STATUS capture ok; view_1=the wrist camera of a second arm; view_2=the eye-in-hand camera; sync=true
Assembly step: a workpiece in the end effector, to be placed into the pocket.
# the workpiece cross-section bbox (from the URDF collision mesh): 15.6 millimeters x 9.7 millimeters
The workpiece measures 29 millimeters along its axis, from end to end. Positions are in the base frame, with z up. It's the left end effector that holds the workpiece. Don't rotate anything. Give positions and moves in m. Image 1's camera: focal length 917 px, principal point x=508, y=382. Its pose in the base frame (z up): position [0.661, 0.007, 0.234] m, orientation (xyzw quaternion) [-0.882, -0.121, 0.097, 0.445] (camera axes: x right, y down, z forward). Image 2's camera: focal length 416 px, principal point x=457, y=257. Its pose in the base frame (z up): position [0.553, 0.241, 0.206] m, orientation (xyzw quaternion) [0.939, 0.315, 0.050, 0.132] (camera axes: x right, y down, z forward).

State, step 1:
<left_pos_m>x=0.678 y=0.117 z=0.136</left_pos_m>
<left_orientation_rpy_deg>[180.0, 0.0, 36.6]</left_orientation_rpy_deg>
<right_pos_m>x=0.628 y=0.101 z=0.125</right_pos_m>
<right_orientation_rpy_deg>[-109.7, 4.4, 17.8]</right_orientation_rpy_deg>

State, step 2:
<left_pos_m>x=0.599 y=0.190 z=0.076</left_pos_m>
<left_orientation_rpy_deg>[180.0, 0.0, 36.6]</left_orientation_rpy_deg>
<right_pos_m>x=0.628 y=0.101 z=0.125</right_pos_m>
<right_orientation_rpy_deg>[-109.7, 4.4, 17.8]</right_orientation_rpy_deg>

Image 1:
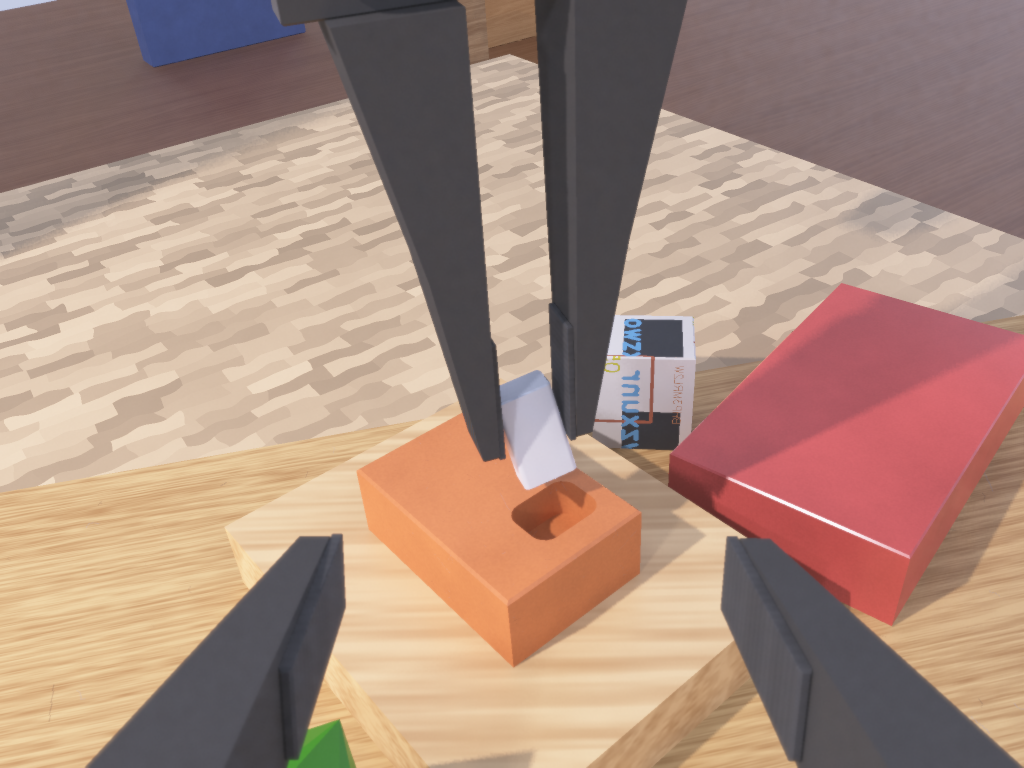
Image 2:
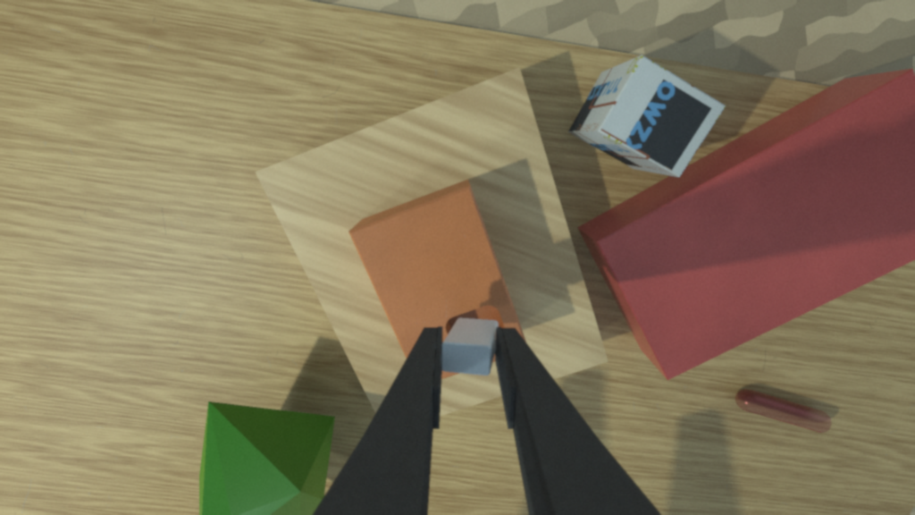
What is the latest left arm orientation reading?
[180.0, 0.0, 36.6]

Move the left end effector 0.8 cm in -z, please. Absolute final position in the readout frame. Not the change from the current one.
x=0.599 y=0.190 z=0.068

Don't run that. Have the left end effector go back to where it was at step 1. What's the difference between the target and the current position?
x=0.079 y=-0.073 z=0.060
